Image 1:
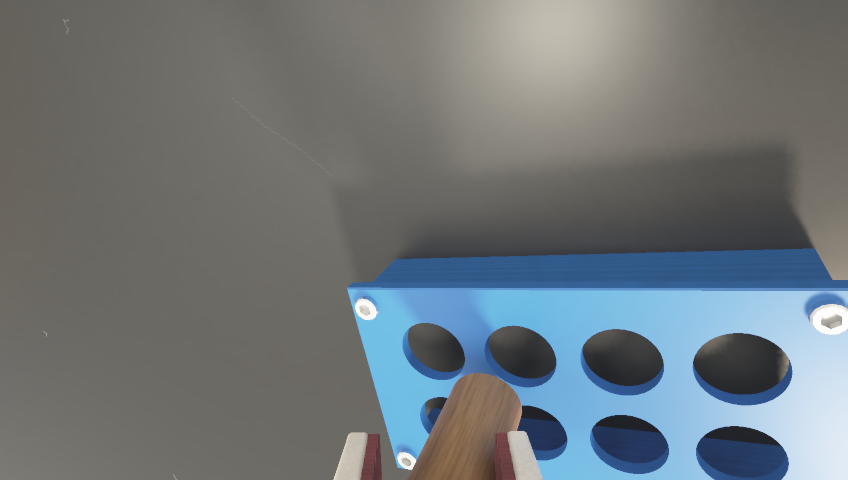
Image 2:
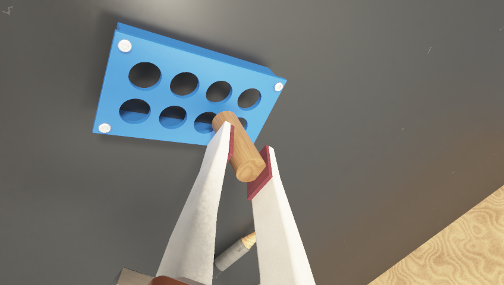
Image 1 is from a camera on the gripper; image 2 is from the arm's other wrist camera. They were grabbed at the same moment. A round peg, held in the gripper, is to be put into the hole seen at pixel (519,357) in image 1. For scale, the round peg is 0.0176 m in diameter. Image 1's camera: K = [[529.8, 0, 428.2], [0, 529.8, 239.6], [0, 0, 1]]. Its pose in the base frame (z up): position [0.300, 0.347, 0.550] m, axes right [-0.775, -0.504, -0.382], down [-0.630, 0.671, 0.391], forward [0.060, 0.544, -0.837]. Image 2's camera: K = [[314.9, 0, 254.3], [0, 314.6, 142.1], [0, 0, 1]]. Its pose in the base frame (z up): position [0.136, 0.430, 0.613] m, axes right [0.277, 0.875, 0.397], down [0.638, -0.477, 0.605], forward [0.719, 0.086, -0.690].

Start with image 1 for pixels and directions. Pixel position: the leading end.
x=486, y=403
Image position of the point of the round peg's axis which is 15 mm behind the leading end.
x=468, y=447
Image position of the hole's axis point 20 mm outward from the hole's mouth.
x=497, y=411
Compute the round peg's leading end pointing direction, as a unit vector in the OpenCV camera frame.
[0.35, -0.39, 0.85]
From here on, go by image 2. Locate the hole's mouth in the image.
x=206, y=122
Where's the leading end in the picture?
x=224, y=122
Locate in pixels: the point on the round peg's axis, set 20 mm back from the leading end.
x=234, y=140
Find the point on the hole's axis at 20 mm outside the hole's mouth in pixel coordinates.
x=215, y=140
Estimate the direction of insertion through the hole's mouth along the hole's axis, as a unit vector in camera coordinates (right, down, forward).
[-0.40, -0.60, 0.69]
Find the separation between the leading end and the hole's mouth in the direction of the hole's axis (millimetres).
8.7
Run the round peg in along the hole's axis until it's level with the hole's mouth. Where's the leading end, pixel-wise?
x=220, y=115
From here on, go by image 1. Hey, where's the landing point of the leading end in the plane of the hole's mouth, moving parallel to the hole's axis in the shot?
x=495, y=381
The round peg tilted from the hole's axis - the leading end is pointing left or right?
left
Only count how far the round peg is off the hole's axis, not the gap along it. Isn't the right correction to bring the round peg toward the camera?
Yes
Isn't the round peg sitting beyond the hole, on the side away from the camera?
Yes
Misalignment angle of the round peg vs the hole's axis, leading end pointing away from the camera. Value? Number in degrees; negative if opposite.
1
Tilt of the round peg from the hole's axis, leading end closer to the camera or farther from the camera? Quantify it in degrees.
1 degree farther
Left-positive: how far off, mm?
3.0 mm
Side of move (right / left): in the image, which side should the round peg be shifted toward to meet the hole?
Right
